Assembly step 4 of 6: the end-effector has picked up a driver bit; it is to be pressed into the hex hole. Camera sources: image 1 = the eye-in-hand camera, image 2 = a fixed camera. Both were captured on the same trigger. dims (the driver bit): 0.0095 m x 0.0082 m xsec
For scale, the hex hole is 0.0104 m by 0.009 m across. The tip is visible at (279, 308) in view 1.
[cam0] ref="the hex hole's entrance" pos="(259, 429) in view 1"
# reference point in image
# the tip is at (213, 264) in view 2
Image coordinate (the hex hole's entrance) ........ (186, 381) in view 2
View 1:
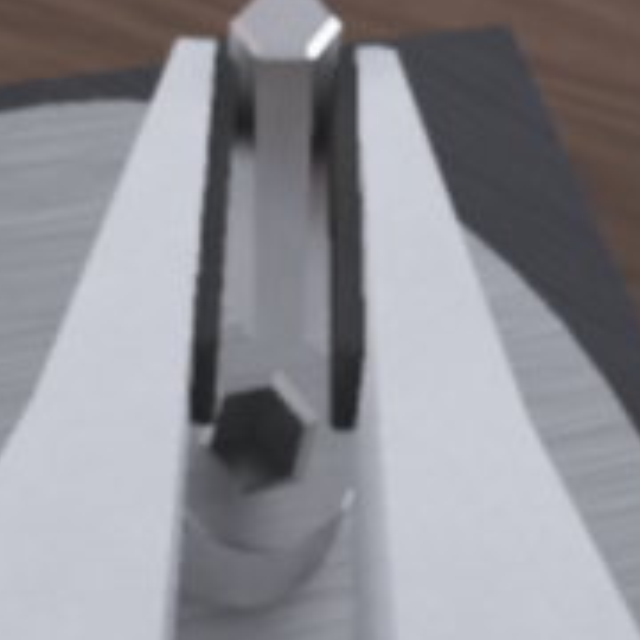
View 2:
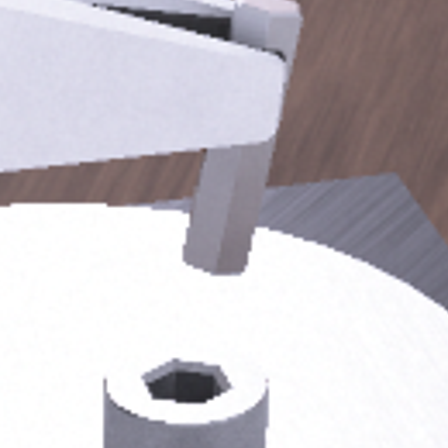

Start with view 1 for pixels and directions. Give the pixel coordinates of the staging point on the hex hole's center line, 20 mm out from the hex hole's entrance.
(291, 324)
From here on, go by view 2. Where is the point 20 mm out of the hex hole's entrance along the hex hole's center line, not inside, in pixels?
(189, 246)
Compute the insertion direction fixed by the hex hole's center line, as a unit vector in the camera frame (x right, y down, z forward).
[0.04, 0.83, 0.56]
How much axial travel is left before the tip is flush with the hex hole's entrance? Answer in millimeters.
16.9 mm
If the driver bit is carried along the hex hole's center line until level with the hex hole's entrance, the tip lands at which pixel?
(209, 379)
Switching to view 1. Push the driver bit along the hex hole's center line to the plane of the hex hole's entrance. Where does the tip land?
(253, 397)
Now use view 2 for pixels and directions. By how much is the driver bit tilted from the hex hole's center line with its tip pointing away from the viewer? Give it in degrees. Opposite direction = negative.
-9
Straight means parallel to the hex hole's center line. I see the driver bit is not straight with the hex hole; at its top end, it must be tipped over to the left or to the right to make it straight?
It must be tipped to the left.
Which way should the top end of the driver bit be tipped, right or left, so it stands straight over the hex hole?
It should be tipped left.
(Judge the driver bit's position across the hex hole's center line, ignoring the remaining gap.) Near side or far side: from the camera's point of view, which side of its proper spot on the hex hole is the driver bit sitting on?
Far side
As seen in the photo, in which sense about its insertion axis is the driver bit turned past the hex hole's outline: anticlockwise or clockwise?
clockwise
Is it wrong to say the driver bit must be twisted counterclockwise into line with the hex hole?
No
